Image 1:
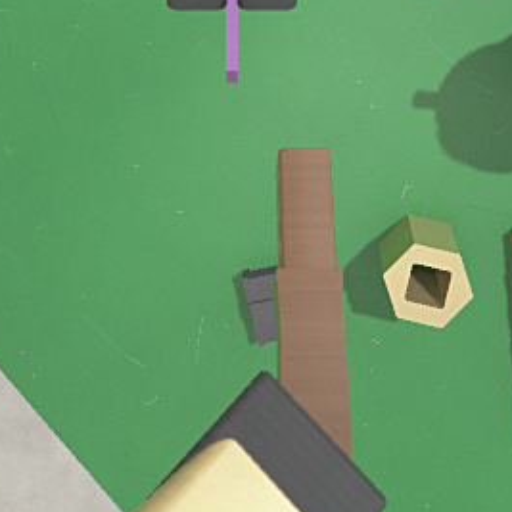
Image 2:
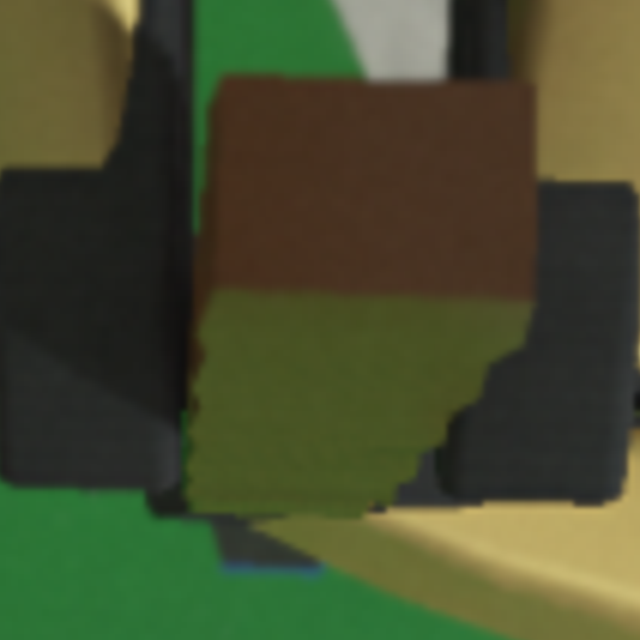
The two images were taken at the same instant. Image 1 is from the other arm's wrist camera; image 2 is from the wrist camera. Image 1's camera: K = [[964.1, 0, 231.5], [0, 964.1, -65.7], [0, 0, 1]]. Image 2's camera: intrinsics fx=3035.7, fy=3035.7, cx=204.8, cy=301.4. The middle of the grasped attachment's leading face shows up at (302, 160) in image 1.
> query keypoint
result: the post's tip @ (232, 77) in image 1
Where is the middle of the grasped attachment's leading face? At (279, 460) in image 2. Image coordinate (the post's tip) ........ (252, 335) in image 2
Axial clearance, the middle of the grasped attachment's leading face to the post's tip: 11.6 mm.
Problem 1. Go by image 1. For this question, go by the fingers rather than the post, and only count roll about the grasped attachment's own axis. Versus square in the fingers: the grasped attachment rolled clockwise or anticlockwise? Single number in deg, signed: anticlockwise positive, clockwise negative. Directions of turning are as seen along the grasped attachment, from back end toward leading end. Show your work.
Across its leading end, its midline runs from (276, 160) to (327, 160)
Square in the fingers, that would run from (276, 160) to (327, 160)
So it's rolled about 0°
Final answer: 0
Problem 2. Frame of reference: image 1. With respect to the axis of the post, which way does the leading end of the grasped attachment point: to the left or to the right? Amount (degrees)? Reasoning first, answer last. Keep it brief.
Leading end at (302, 160)
20 mm back along its center line: (309, 330)
If it were straight, that would be at (307, 331)
The difference has a component of 0.8 px to the right
At about 8.68 px/mm, that's 0.8 / 8.68 = 0.1 mm
Its back end leans asin(0.1 / 20) = 0° that way
Final answer: 0 degrees
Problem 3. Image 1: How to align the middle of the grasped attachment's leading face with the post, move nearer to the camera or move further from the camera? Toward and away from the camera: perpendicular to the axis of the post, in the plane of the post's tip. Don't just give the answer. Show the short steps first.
Leading end at (302, 160), post at (232, 77)
Gap along the axis ≈ 11.6 mm
Pushed straight on, it lands at (299, 72)
Its miss has a component of 4.1 px nearer to the camera
Scale that way ≈ 2.56 px/mm
Offset = 4.1 / 2.56 = 1.6 mm
Final answer: further
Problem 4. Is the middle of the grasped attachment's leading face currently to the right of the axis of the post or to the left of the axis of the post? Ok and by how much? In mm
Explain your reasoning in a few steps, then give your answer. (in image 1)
Leading end at (302, 160), post at (232, 77)
Gap along the axis ≈ 11.6 mm
Pushed straight on, it lands at (299, 72)
Its miss has a component of 67.2 px to the right
Scale that way ≈ 7.58 px/mm
Offset = 67.2 / 7.58 = 8.9 mm
Final answer: 8.9 mm right
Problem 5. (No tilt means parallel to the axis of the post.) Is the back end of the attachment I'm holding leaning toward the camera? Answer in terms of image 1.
Yes.
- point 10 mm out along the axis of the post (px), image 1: (232, 151)
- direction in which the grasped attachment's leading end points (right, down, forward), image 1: [0.00, -0.86, 0.51]
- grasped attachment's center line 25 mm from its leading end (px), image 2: (300, 401)
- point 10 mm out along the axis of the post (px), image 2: (250, 308)
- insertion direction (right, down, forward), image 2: [0.03, 0.17, 0.99]
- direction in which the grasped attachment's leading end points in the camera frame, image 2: [-0.02, 0.16, 0.99]
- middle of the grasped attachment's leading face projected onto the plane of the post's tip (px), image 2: (280, 482)
